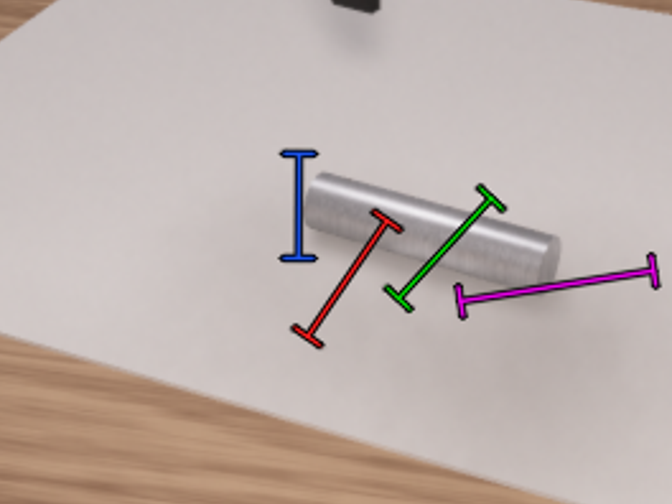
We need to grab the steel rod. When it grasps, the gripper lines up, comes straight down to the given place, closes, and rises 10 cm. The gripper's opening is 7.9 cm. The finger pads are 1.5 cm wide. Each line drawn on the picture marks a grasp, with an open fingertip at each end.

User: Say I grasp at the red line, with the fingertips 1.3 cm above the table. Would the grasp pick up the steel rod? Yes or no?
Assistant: No
